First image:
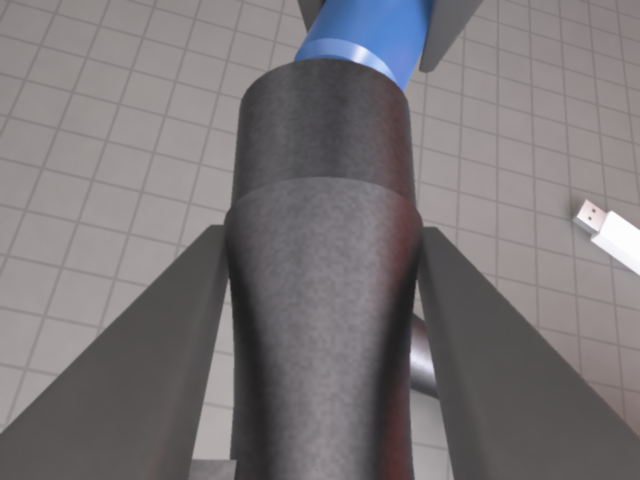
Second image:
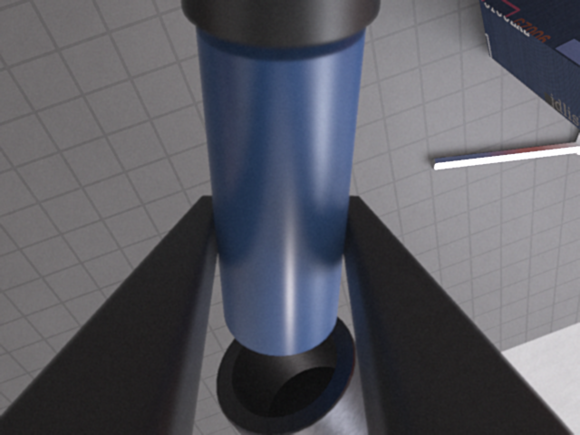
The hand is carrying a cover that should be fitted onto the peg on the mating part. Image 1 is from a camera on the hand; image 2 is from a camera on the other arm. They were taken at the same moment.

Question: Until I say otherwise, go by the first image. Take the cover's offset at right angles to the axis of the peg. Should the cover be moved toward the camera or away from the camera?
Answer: away from the camera
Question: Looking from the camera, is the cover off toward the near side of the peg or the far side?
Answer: Near side
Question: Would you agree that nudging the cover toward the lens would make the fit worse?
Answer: Yes
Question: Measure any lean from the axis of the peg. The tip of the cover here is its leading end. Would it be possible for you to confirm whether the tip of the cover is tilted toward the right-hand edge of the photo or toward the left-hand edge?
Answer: It is tilted toward the left-hand edge.
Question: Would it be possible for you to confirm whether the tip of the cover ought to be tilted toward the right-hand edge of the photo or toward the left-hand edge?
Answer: It ought to be tilted toward the right-hand edge.
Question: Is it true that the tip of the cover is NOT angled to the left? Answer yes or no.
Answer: no
